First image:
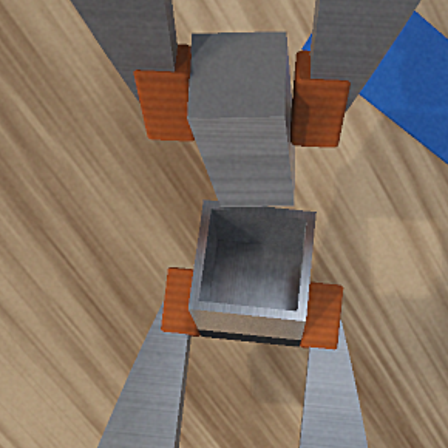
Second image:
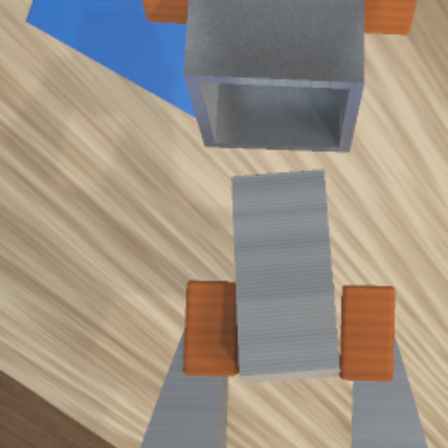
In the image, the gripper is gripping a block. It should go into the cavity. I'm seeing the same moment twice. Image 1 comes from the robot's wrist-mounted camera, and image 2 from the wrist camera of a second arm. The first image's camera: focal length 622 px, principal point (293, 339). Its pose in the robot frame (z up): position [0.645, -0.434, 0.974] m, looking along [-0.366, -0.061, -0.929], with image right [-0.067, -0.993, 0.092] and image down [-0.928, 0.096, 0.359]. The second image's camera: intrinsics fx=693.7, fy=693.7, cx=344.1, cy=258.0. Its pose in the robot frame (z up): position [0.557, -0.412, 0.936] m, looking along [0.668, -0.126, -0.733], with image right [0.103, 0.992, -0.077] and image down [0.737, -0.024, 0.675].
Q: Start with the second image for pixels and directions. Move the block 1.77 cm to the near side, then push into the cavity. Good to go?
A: No. Tilt the block's back end 4.9 degrees left, pivoting on its tip. Roll it 5.0 degrees clockwise, as seen from its back end. Then make that move, and slide it straight in.
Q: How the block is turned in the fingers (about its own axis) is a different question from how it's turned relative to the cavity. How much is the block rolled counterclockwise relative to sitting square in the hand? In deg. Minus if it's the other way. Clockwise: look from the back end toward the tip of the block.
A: 0.0
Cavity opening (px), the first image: (253, 259)
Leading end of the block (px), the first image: (258, 172)
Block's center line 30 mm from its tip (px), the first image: (240, 87)
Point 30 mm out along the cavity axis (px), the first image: (249, 199)
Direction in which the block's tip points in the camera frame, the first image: [0.05, 0.22, 0.98]
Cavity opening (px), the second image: (276, 118)
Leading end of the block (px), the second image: (282, 188)
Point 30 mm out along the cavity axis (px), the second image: (270, 307)
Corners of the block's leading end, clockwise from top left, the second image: (231, 176), (324, 169), (327, 199), (245, 205)
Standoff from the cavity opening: 0.52 cm
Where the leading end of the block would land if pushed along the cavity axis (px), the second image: (283, 161)
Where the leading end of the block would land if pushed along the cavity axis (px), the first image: (258, 183)
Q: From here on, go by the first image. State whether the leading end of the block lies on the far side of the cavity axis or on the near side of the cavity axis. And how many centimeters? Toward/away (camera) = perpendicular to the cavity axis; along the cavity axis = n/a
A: Far side, 1.77 cm
